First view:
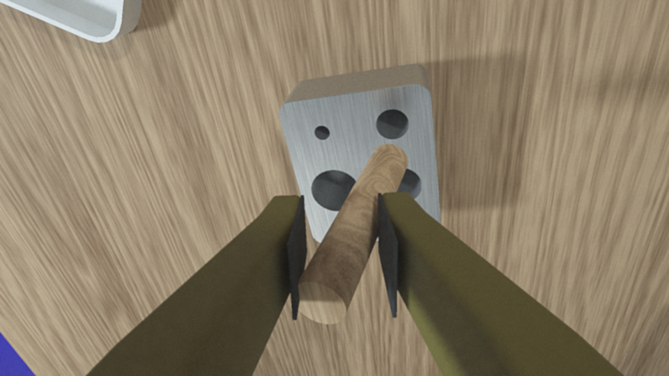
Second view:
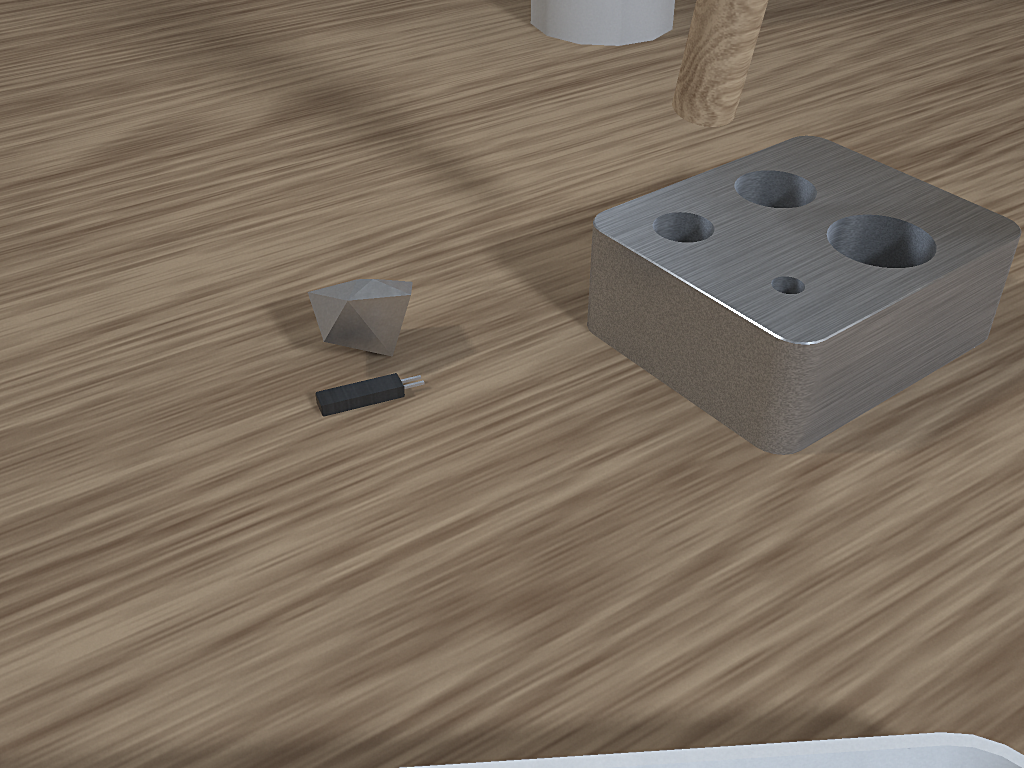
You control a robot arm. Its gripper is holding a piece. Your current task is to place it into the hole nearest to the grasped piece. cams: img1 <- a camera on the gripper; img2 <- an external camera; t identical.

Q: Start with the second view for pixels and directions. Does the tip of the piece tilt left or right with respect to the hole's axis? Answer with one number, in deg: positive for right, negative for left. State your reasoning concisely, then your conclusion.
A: Tip at [703, 108]
20 mm back along its center line: [723, 34]
If it were straight, that would be at [713, 27]
The difference has a component of 10.6 px right
At about 4.35 px/mm, that's 10.6 / 4.35 = 2.4 mm
Its back end leans asin(2.4 / 20) = 7° that way, so its tip points left
Final answer: -7
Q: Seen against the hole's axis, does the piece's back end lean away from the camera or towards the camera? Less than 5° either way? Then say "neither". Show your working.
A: If it were straight, the piece would be seen about 67° from end-on
It's seen about 59° from end-on
Its back end leans 67 - 59 = 8° towards the camera, so its tip points away from the camera
Final answer: Towards
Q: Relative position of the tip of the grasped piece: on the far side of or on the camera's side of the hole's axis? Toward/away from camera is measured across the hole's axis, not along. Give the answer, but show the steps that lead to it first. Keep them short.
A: The second view: tip at [703, 108], hole at [683, 227]
The first view: tip at [389, 160], hole at [392, 124]
Let g be the gap along the axis, d the offset away from the second view's camera, and s the offset to the right in the second view
s ≈ 1.7 mm
In the second view it looks 29.1 mm out along the axis: 0.88 g + 0.48 d = 29.1
In the first view it looks 0.1 mm across the axis (right is positive): 0.8 d - 0.6 s = 0.1
Solving: g = 32.3 mm, d = 1.4 mm
Final answer: Far side
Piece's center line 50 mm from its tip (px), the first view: [355, 230]
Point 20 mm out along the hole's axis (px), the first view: [390, 142]
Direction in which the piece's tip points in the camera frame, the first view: [0.34, -0.52, 0.79]
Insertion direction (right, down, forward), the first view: [0.15, -0.54, 0.83]
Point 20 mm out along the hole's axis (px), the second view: [691, 156]
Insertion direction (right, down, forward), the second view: [0.00, 0.80, 0.60]
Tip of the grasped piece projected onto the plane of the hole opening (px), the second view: [690, 225]
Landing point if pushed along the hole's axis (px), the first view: [392, 128]
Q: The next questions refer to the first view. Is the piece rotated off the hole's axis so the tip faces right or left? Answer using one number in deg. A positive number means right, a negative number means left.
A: 11
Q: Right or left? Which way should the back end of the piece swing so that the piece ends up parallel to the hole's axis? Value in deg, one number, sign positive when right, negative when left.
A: 11
